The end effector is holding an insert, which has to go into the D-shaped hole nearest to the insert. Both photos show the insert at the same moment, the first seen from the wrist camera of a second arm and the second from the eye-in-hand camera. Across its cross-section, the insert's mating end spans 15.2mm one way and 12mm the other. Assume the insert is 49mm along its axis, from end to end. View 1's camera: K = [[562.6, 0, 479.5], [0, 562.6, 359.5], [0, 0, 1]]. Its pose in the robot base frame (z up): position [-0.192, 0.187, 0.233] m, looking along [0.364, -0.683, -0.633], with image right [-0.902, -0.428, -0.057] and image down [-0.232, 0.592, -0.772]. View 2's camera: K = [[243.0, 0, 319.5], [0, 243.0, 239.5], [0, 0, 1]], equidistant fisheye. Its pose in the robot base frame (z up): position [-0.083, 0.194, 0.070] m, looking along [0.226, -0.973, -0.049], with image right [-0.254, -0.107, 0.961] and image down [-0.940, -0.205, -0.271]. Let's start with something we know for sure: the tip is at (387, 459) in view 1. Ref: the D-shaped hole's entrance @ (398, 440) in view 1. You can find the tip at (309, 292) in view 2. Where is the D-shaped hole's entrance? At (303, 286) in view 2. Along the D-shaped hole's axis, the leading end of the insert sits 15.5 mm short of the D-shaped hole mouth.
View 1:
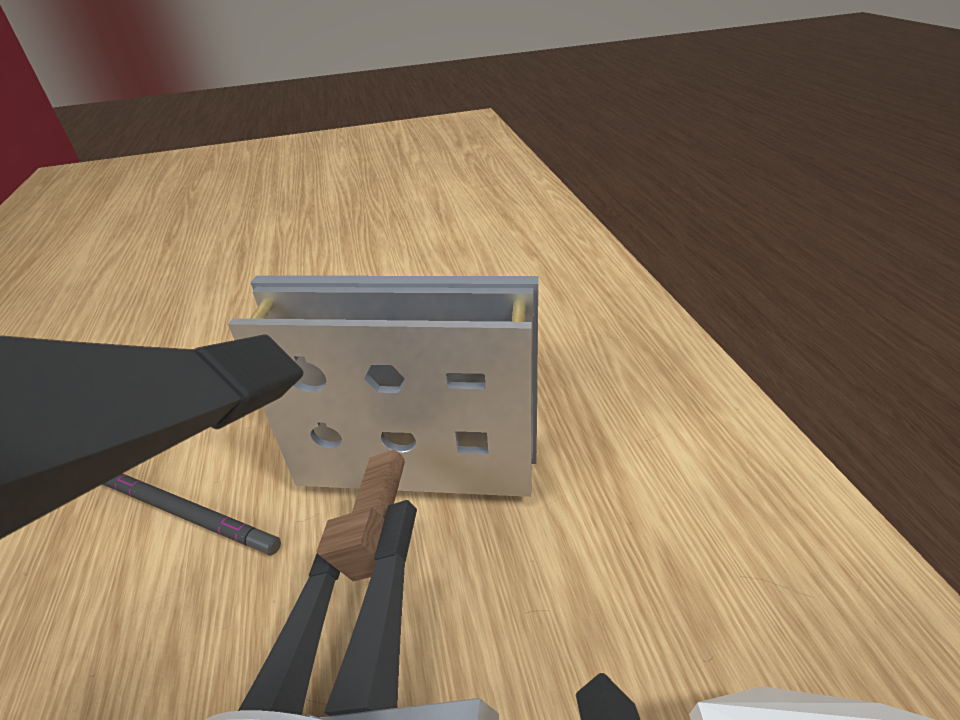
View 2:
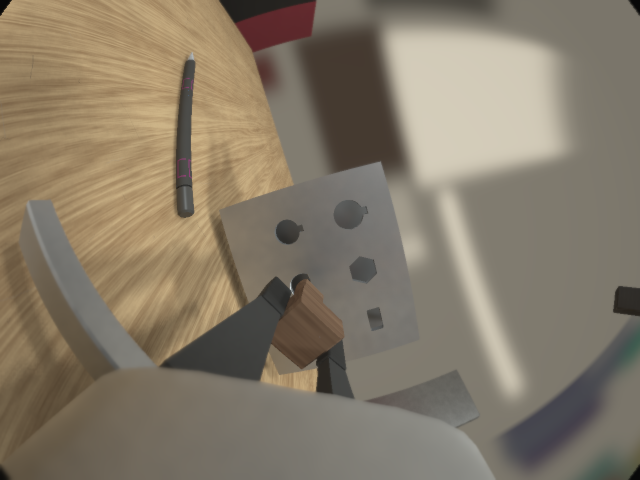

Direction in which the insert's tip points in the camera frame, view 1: [0.10, -0.64, 0.77]
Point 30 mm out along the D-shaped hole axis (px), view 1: (382, 494)
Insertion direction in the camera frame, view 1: [0.10, -0.64, 0.77]

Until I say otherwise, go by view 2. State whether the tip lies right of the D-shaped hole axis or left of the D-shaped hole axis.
Right

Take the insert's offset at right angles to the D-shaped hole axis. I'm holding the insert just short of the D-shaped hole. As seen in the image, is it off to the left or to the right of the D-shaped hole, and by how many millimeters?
To the right, 3.8 mm
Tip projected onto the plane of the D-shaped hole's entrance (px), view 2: (310, 283)
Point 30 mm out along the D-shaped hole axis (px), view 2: (298, 305)
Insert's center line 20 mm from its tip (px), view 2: (306, 306)
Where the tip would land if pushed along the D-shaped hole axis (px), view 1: (395, 432)
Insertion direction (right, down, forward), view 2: [0.02, -0.12, 0.99]
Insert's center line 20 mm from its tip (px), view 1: (375, 498)

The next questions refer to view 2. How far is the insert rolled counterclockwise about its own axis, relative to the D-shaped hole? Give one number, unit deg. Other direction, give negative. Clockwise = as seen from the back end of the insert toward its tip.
28

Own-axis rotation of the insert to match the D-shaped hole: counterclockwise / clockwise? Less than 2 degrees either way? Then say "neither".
Clockwise

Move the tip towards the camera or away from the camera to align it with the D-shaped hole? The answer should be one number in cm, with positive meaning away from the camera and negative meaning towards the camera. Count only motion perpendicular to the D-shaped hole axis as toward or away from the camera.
0.28

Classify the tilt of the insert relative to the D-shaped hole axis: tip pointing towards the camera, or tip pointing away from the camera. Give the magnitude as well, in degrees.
0 degrees
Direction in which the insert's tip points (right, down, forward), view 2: [0.02, -0.12, 0.99]

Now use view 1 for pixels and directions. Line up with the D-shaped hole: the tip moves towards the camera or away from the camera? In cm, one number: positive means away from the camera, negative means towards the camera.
0.42
